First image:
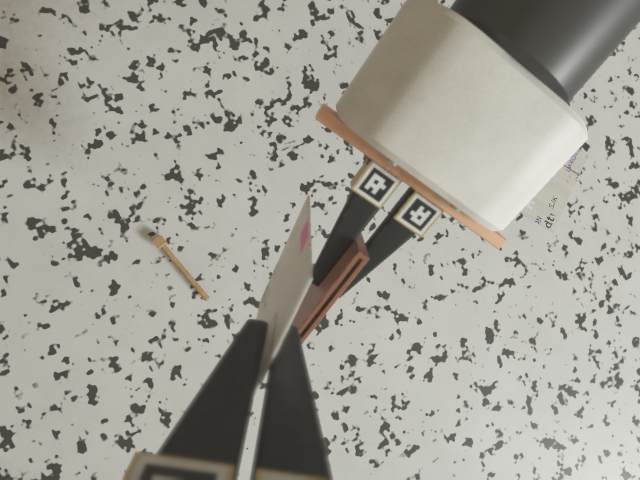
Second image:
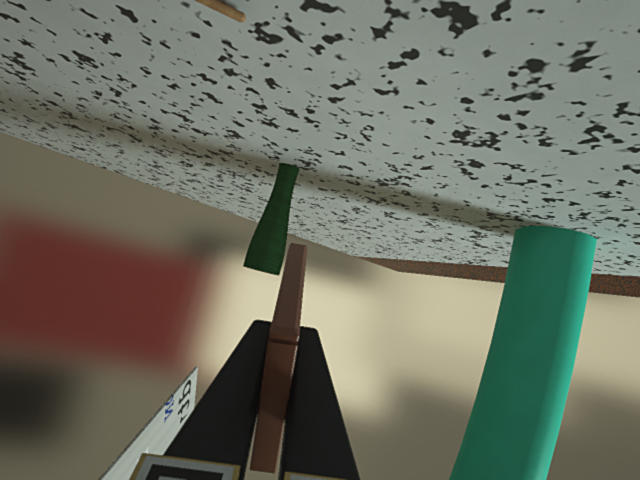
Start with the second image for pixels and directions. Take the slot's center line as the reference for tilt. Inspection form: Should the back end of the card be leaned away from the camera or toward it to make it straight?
The back end should be leaned 2° away from the camera.
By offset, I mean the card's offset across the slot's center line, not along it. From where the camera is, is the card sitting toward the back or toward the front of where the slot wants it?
front
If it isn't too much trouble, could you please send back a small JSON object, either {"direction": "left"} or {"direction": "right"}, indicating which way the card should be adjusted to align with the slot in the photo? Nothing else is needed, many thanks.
{"direction": "right"}
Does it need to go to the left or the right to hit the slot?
right
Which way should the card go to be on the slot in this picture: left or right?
right
